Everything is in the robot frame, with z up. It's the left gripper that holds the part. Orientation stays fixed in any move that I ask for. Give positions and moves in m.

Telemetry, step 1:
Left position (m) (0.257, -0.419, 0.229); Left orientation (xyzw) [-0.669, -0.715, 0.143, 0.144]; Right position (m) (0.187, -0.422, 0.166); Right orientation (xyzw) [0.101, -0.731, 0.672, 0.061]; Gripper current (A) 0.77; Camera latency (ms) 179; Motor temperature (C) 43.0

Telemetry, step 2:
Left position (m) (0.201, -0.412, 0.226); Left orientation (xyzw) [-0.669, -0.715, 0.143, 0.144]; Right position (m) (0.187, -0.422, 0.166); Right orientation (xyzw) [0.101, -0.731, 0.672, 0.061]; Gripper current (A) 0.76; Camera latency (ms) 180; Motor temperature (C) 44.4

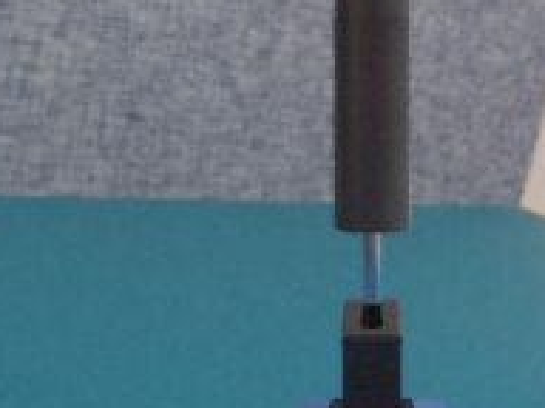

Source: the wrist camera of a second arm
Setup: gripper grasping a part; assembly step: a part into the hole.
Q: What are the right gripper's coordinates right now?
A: (0.187, -0.422, 0.166)

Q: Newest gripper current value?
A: 0.76 A

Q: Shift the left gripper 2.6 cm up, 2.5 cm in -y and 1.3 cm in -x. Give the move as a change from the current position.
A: (-0.013, -0.025, 0.026)

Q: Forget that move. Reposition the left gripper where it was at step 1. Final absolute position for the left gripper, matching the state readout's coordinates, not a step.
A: (0.257, -0.419, 0.229)
